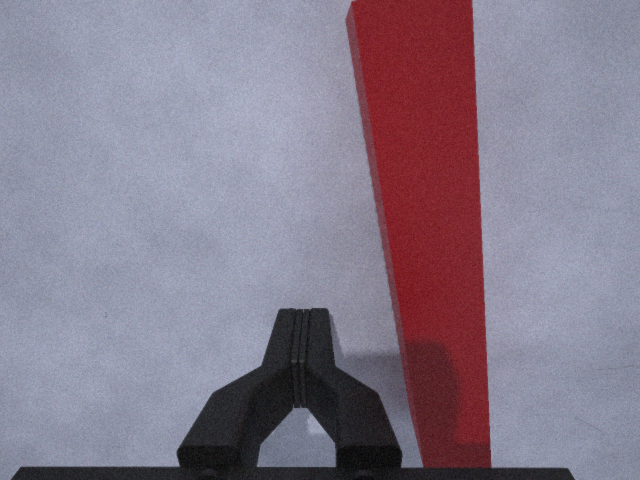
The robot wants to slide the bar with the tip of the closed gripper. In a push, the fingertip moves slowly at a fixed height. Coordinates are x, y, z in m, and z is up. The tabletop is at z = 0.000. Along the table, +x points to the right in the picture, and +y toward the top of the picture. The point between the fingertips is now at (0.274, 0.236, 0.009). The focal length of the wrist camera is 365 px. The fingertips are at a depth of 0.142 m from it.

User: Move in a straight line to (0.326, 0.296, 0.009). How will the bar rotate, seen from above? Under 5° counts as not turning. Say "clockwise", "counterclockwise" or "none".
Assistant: clockwise

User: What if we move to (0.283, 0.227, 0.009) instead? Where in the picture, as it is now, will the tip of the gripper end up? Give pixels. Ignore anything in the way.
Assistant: (325, 348)
